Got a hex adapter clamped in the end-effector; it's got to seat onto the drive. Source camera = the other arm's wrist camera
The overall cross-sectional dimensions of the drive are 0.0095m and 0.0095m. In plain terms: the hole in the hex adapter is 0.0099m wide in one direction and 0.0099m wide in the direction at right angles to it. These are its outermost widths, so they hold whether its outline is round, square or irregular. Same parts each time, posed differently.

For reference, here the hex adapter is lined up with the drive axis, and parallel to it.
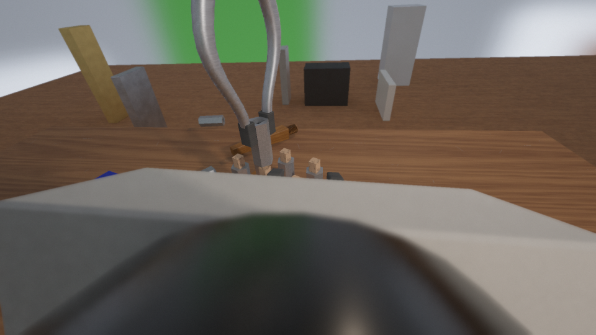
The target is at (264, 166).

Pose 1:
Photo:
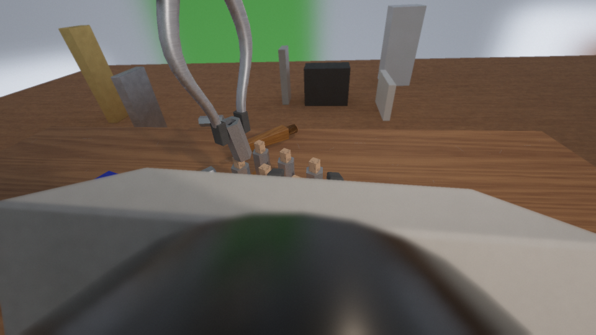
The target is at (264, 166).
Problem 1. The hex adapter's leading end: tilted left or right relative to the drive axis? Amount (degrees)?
right, 8°
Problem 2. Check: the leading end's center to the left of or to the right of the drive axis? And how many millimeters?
left, 20.1 mm
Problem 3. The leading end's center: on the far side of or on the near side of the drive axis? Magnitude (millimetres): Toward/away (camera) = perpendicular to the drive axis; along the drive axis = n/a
far side, 25.1 mm

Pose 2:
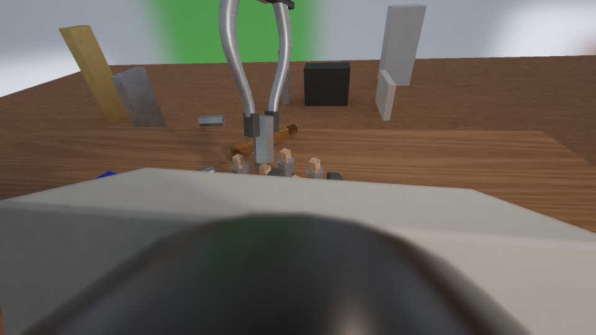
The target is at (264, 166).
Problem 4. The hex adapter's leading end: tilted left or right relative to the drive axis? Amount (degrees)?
left, 7°
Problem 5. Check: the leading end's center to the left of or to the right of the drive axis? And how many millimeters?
right, 0.1 mm
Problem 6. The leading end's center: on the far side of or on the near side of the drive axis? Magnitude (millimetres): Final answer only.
far side, 0.2 mm

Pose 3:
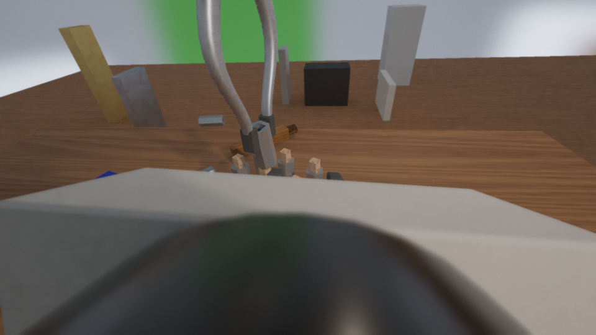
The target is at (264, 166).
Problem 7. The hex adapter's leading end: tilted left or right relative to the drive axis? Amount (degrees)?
right, 5°
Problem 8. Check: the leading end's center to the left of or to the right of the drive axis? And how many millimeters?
right, 4.2 mm
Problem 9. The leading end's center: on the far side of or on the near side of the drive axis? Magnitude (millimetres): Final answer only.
far side, 0.7 mm

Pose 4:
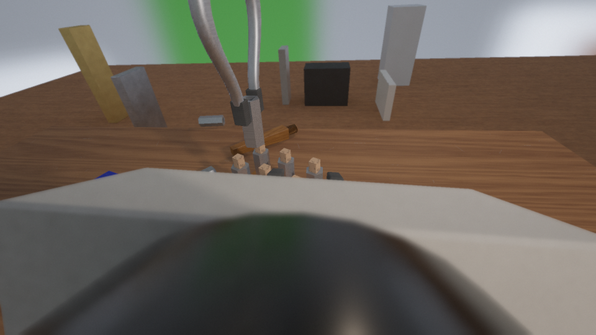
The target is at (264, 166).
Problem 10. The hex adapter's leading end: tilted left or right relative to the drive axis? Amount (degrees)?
left, 1°
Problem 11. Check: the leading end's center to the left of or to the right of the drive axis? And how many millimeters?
left, 6.0 mm
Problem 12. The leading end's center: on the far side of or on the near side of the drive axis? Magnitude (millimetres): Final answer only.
far side, 5.6 mm

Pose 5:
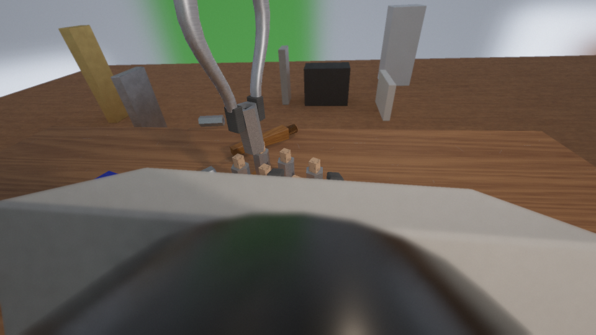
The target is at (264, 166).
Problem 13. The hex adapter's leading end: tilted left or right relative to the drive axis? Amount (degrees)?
right, 3°
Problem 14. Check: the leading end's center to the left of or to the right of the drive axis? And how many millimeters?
left, 6.7 mm
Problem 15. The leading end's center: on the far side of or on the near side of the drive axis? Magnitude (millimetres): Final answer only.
near side, 0.4 mm

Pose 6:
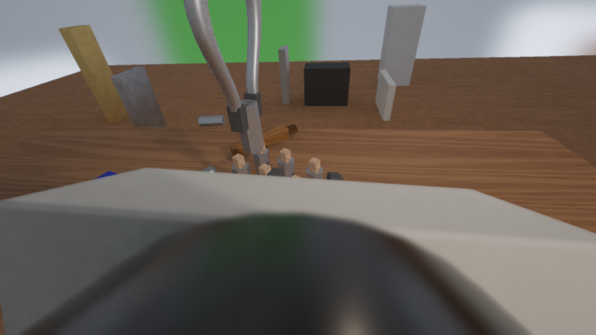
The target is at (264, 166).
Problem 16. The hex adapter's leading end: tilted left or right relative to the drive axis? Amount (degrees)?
right, 1°
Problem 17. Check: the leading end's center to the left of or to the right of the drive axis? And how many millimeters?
left, 7.3 mm
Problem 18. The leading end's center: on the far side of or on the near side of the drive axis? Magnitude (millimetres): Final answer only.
near side, 5.2 mm

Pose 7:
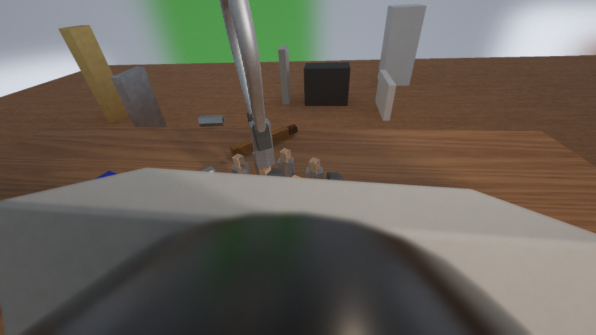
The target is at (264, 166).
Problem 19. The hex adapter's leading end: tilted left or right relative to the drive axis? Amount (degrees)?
0°
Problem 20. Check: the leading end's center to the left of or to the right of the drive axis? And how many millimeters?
right, 1.4 mm
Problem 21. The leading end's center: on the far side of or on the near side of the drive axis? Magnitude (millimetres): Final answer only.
near side, 1.4 mm
